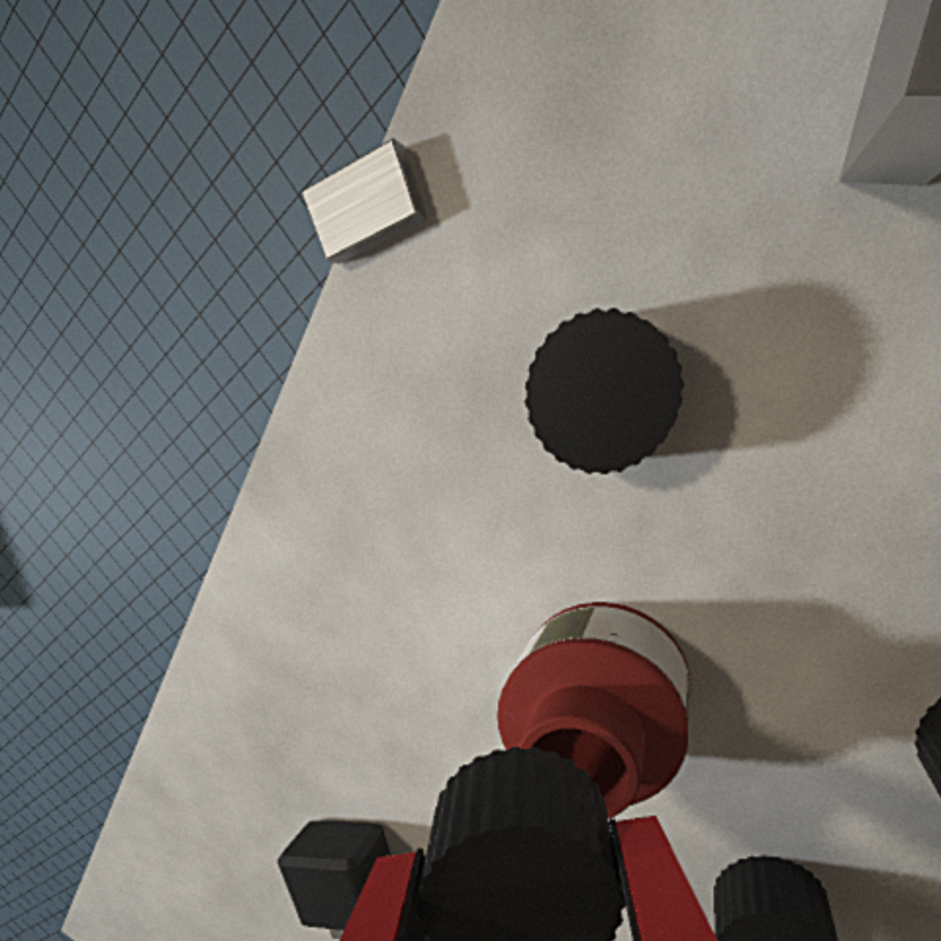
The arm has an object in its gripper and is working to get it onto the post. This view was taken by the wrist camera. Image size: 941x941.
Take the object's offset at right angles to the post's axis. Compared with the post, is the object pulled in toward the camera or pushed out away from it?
Pulled in
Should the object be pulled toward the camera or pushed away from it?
pushed
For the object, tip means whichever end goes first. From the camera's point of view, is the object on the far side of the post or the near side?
The near side
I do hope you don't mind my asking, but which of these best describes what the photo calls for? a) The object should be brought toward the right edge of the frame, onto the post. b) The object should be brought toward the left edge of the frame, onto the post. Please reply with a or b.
a
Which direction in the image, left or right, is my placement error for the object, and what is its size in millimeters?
Left, 8 mm
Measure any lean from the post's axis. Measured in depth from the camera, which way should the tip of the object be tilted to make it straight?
Toward the camera
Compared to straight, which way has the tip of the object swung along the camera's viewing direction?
Away from the camera
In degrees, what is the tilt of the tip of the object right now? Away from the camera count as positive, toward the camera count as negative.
+6°
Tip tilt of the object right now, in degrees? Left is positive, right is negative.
+15°
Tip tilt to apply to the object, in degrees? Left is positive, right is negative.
-15°
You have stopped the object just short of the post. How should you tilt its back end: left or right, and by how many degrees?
Left, 15°
